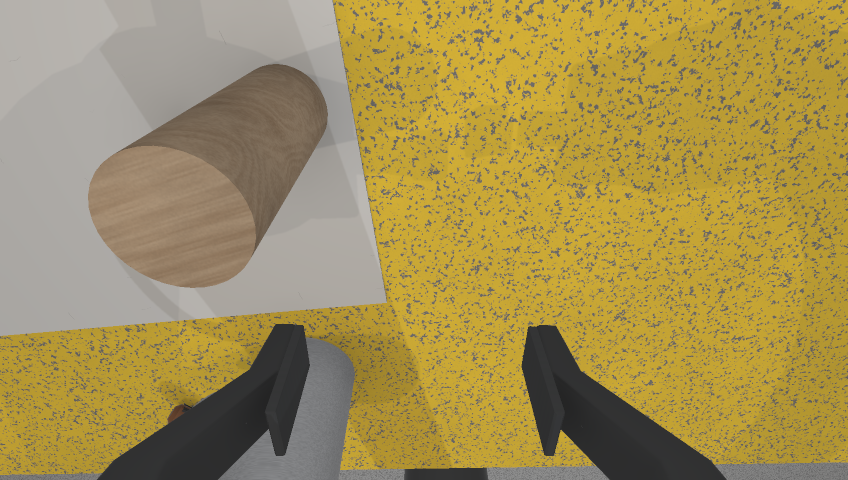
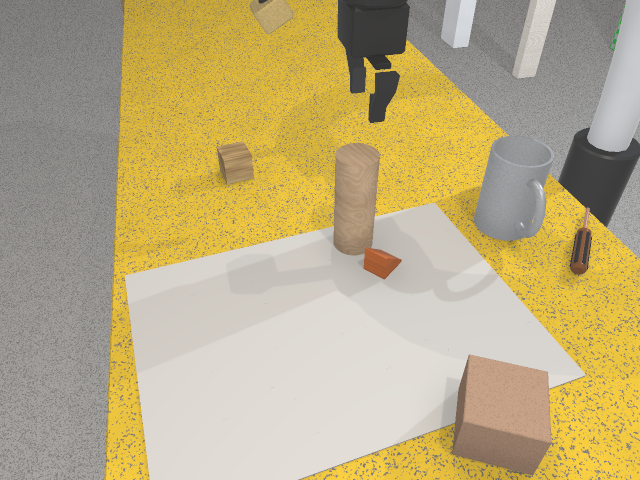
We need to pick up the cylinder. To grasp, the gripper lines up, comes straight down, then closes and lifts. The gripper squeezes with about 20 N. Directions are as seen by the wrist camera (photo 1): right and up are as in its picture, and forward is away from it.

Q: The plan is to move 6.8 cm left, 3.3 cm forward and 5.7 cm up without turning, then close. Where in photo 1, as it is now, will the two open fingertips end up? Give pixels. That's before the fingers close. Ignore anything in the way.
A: (141, 164) and (315, 166)

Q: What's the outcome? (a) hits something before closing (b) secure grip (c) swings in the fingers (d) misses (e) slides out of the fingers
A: b
